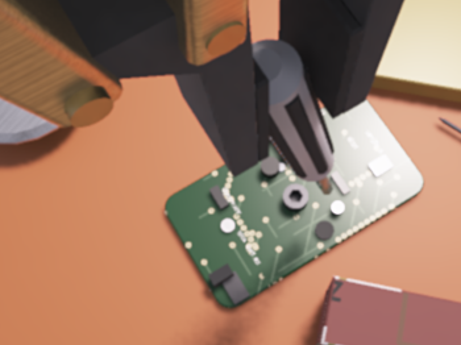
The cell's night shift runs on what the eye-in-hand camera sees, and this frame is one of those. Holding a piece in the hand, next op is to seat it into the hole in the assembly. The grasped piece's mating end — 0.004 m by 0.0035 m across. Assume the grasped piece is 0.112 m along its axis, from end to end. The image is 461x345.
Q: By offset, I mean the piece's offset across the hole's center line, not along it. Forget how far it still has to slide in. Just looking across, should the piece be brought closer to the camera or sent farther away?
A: farther away
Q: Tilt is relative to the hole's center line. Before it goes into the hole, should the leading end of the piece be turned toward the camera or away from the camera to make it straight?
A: toward
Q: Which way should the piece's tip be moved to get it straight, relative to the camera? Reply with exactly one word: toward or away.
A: toward
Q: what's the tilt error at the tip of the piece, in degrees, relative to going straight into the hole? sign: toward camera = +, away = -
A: -9°
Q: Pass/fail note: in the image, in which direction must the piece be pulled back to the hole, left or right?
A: Left
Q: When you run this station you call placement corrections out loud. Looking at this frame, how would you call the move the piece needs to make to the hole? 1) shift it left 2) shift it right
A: 1
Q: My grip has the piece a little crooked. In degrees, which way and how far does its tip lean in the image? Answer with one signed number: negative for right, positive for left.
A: -8°
